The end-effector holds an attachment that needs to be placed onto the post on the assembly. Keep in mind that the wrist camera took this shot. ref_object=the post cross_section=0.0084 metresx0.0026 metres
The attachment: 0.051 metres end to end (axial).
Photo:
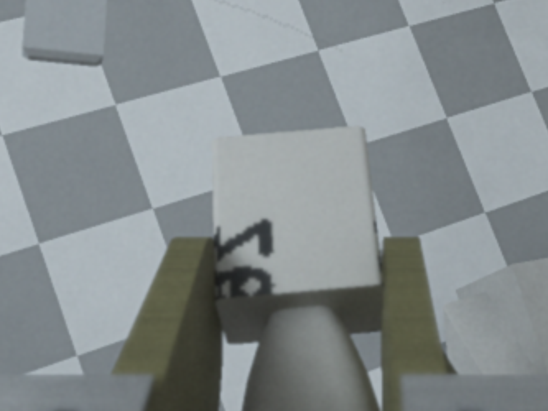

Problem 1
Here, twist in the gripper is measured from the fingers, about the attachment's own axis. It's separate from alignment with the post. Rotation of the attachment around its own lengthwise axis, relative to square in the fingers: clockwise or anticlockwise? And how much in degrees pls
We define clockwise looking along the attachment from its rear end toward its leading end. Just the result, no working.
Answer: 1° anticlockwise
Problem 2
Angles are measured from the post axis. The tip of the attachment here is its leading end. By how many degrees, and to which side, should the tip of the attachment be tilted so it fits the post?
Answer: 2° to the right
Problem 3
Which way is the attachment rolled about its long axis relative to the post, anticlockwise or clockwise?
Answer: Anticlockwise
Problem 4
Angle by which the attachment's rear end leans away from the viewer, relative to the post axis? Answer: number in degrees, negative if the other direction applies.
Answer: -18
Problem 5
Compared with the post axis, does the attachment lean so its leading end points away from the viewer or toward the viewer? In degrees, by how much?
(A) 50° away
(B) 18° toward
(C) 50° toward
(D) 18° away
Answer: D
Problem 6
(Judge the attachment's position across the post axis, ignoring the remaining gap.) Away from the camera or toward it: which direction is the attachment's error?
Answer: Away from the camera.
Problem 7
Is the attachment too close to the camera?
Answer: No.
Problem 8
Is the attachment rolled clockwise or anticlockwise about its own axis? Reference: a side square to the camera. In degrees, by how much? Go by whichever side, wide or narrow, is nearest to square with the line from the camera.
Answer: 1° anticlockwise
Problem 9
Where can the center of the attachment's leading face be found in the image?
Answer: (291, 158)
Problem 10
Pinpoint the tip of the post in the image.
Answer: (62, 61)
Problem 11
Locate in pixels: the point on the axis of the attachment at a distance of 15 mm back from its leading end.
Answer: (299, 276)
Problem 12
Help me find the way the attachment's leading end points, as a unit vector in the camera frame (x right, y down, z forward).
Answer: [-0.09, -0.84, 0.53]
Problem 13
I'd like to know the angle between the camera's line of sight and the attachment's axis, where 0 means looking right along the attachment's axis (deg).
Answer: 55
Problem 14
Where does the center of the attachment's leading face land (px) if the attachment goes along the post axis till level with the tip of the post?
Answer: (292, 86)
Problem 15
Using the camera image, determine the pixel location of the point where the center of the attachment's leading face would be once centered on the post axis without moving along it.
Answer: (56, 138)
